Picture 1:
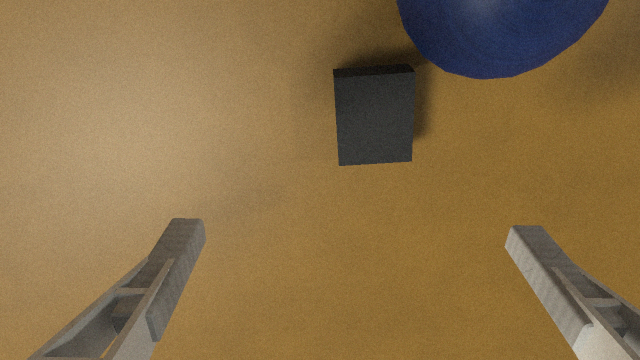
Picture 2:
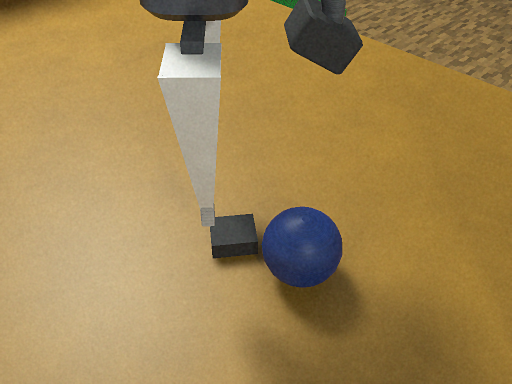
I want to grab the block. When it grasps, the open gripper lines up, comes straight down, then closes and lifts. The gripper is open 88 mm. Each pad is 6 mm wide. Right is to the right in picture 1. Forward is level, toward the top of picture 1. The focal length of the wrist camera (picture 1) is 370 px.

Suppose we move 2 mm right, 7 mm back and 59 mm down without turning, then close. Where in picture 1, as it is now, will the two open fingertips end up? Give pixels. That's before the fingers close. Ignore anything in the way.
(251, 162) and (451, 166)

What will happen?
A finger catches its edge, and pushes it aside.
